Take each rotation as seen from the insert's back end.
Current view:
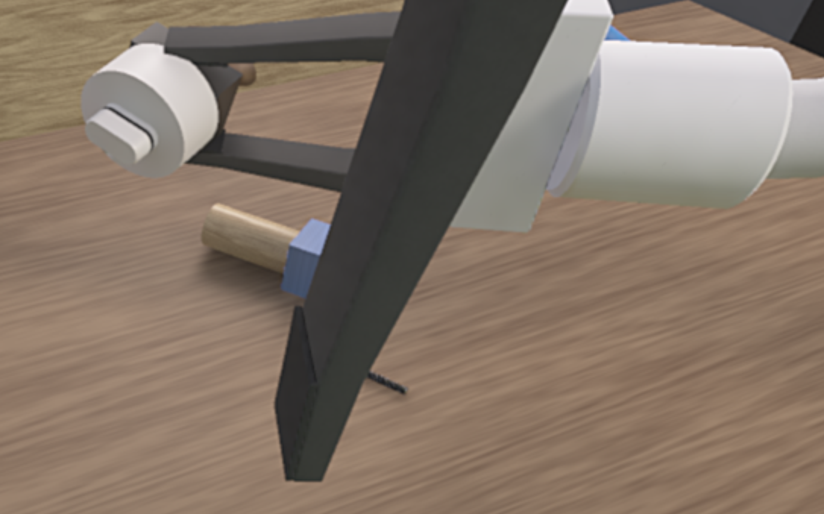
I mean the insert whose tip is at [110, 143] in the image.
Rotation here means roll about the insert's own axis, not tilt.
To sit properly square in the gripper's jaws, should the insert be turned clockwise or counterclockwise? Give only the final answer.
clockwise

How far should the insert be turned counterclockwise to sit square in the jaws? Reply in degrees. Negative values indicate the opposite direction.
-15
